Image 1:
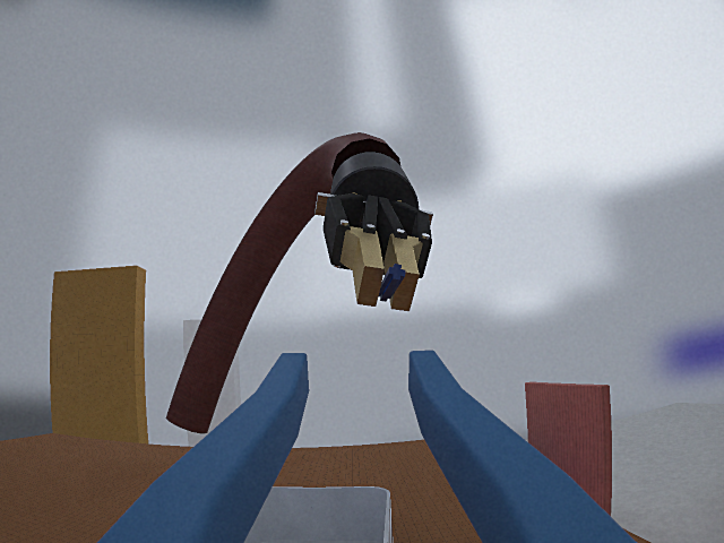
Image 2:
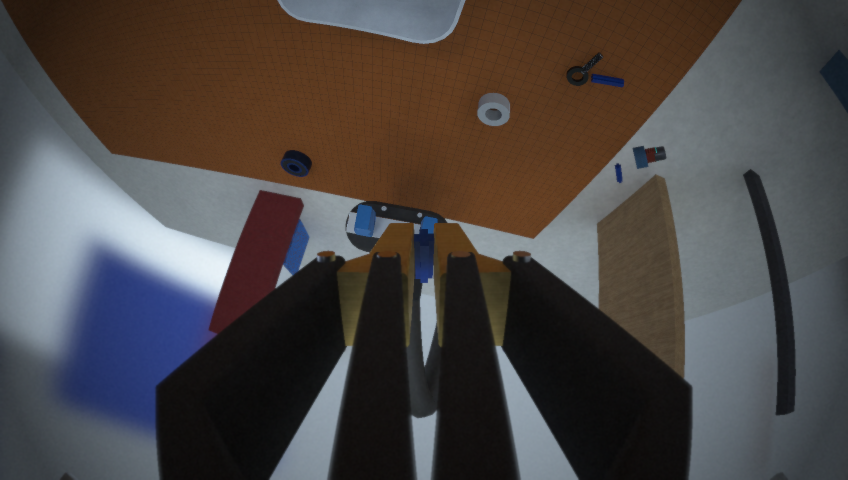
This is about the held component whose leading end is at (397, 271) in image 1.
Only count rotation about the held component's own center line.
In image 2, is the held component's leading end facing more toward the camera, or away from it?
Away
